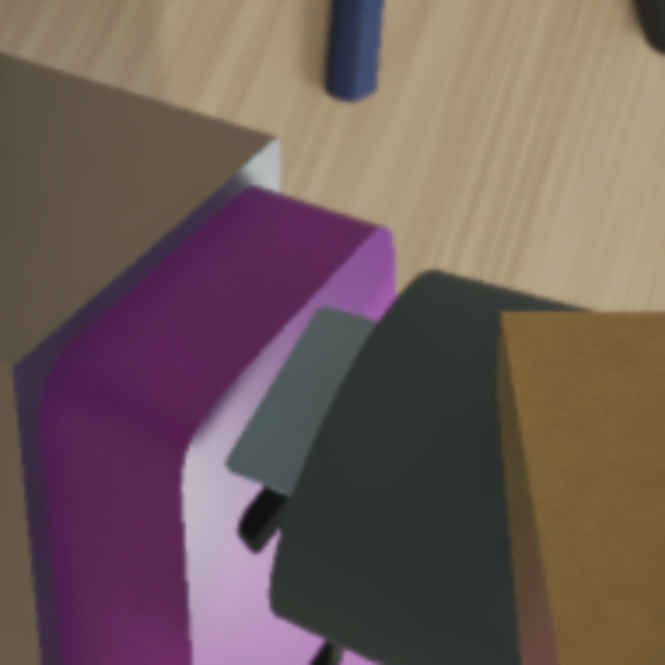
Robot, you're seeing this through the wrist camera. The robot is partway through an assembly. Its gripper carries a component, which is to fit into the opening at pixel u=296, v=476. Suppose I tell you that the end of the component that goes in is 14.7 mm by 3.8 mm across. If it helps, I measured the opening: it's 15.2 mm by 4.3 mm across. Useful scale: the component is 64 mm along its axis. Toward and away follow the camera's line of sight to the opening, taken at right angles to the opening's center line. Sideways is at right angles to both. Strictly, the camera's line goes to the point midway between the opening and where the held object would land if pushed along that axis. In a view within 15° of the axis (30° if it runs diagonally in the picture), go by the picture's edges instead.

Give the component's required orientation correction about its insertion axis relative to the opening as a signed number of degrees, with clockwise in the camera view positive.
14°

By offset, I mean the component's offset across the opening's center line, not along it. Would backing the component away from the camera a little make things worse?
No

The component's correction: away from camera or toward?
Away from the camera.

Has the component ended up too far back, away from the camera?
No

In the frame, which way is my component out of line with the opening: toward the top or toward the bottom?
top

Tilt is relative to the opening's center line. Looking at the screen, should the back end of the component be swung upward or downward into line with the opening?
downward
